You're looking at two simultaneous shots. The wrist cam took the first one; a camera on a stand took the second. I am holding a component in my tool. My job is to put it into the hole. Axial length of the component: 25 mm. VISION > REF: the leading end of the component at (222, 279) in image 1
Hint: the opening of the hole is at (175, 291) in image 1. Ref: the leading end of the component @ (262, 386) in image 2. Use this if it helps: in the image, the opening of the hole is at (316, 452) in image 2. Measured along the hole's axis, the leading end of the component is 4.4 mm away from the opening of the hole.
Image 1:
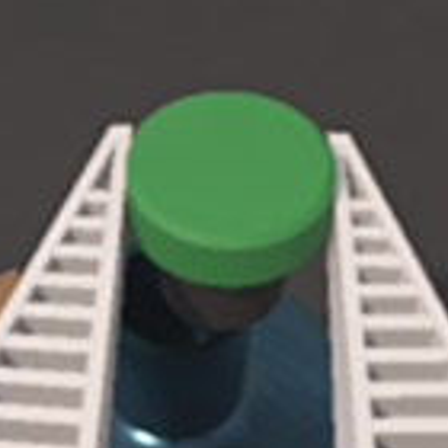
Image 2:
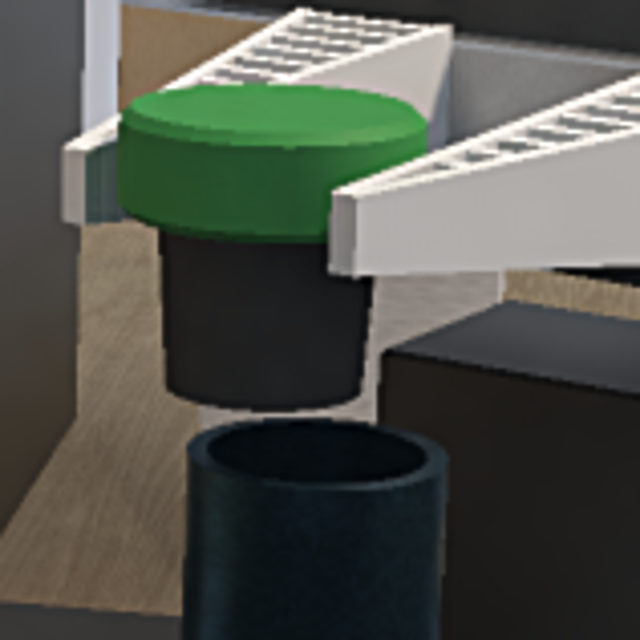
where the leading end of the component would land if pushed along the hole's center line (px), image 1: (221, 297)
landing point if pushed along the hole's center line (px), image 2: (261, 435)
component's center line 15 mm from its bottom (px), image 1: (227, 210)
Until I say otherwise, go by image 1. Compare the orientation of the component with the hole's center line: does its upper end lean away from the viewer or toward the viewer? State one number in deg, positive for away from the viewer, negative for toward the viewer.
0
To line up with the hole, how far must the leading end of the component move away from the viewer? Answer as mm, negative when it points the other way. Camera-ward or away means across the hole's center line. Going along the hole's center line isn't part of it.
+1
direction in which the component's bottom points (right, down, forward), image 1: [-0.02, 0.79, 0.61]
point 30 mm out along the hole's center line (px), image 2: (331, 107)
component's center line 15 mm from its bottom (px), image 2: (268, 217)
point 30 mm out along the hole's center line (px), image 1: (176, 148)
